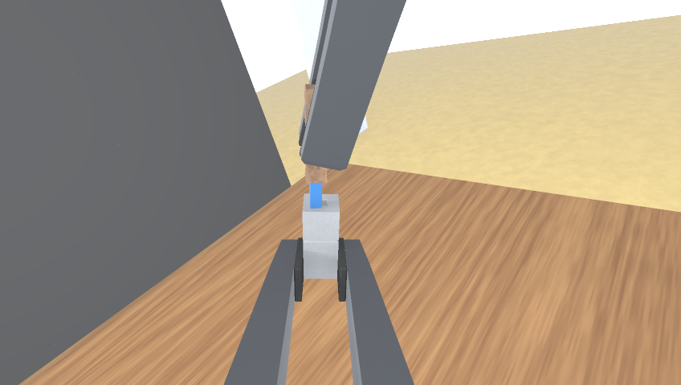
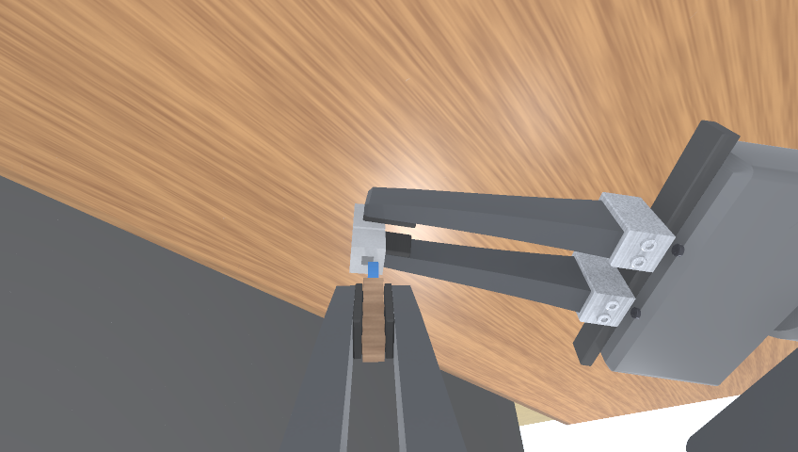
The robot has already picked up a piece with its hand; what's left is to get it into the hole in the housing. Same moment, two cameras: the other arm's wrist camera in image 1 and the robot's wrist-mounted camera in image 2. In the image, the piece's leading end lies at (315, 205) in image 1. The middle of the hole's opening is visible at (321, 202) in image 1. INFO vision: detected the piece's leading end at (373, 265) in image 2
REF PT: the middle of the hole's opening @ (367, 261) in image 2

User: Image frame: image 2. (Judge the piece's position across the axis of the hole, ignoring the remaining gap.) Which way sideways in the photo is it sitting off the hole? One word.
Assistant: right
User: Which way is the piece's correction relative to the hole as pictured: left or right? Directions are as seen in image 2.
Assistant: Left
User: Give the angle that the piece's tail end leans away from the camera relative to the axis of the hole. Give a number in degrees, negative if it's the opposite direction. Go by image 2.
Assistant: -0.5
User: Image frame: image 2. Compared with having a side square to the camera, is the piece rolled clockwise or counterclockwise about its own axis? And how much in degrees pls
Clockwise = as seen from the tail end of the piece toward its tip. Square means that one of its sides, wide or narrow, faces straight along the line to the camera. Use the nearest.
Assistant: Unclear from this view: probably between 23.0 degrees clockwise and 6.0 degrees counterclockwise. A closer look or another angle would help.
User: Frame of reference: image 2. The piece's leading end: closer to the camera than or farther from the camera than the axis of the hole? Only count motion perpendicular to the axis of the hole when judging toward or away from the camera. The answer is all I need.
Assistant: Farther
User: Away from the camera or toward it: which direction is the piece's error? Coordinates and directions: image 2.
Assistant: Away from the camera.
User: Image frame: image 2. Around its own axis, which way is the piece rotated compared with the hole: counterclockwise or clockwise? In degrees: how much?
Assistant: 5.2 degrees counterclockwise
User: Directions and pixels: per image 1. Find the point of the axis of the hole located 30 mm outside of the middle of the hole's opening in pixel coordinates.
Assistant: (321, 120)
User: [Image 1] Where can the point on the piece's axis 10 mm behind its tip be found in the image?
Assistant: (315, 179)
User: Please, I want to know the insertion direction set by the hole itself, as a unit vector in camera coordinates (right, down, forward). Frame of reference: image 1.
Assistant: [-0.03, 0.88, 0.48]
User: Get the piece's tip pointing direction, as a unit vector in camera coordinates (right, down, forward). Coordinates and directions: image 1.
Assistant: [-0.04, 0.88, 0.48]
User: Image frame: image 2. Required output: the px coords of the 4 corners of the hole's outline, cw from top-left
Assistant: (362, 256), (373, 257), (372, 265), (361, 265)
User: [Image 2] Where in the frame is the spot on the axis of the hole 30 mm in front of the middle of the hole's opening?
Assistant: (365, 322)
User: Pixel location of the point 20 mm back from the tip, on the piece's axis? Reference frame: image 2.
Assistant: (373, 304)
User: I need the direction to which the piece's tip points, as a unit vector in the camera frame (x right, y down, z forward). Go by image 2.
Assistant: [-0.04, -0.56, 0.82]
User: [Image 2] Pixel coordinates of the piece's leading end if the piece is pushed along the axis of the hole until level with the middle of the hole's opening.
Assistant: (373, 265)
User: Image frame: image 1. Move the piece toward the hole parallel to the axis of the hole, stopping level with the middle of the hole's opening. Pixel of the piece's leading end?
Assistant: (315, 205)
